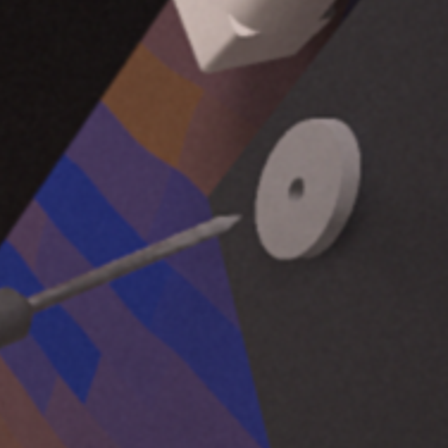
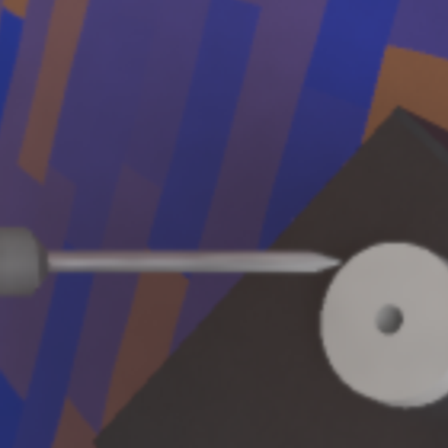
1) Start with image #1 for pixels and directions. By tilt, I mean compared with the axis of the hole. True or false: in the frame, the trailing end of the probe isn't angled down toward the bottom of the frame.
False
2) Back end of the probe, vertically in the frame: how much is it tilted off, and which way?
19°, down
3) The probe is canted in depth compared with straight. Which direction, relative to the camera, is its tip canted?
Away from the camera
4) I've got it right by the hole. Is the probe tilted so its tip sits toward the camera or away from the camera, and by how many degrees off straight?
Tip away from the camera, 16°
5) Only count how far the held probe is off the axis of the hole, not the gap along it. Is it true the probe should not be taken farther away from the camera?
Yes
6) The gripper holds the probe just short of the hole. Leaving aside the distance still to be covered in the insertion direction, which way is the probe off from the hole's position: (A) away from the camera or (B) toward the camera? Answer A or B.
A
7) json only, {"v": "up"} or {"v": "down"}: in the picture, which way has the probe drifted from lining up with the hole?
{"v": "down"}
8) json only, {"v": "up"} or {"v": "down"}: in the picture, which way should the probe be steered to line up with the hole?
{"v": "up"}
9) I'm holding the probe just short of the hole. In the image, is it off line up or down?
down
